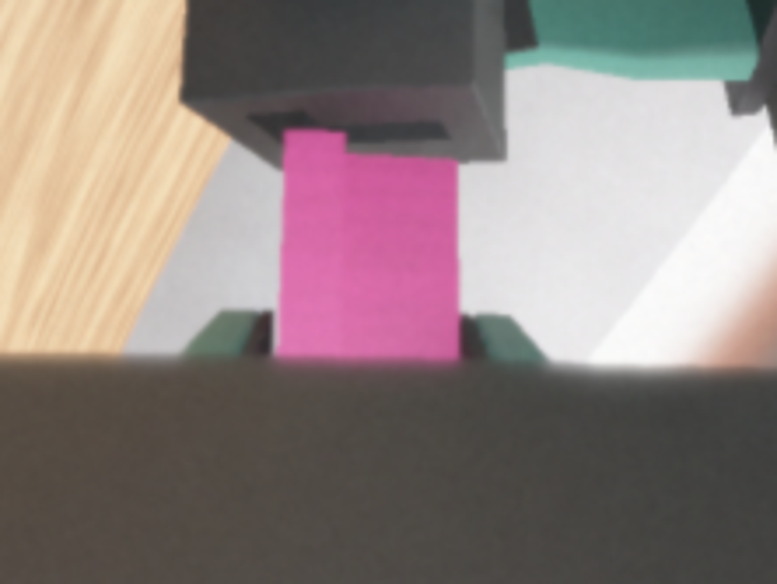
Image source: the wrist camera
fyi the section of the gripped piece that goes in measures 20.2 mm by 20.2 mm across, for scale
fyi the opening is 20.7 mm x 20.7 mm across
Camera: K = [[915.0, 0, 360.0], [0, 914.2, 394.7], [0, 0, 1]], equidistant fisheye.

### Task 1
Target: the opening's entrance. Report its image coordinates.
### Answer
(358, 134)
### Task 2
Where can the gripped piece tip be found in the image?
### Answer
(369, 166)
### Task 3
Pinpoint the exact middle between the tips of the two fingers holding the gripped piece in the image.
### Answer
(364, 384)
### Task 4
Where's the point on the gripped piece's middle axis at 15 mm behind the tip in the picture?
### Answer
(367, 288)
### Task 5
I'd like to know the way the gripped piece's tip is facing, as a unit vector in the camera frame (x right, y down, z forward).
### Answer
[0.02, -0.99, 0.11]
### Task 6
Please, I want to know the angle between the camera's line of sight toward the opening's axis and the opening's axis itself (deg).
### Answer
74
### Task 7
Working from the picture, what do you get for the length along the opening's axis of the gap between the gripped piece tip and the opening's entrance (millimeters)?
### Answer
3.1
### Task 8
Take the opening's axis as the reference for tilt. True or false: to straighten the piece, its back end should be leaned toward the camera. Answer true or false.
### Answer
false
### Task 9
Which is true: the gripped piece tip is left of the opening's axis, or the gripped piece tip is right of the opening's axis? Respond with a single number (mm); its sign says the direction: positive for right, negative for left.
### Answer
1.3
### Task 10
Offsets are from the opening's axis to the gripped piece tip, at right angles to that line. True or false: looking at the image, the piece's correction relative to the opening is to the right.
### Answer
False
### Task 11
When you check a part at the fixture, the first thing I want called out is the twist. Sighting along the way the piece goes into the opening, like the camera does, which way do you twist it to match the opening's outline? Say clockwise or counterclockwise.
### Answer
counterclockwise
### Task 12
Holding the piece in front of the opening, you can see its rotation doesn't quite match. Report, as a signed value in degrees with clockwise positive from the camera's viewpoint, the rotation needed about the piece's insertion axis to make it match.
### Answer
-20 degrees
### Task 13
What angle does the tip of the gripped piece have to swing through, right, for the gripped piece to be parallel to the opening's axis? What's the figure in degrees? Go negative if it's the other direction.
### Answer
0
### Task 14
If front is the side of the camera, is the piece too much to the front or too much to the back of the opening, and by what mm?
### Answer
Too much to the back, 2.8 mm.
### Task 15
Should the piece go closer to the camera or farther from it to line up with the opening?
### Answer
Closer
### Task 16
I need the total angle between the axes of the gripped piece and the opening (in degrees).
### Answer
6
